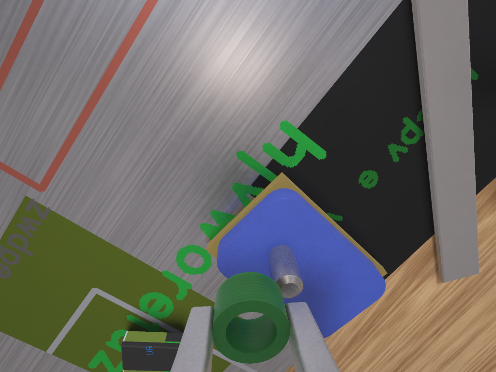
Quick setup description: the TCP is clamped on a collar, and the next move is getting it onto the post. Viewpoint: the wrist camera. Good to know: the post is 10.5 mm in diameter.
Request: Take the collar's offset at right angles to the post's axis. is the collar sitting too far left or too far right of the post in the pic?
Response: too far left
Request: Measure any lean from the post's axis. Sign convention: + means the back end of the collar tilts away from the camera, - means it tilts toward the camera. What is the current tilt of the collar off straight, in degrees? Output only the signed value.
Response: -4
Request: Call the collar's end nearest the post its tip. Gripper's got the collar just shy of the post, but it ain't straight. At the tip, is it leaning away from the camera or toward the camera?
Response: Away
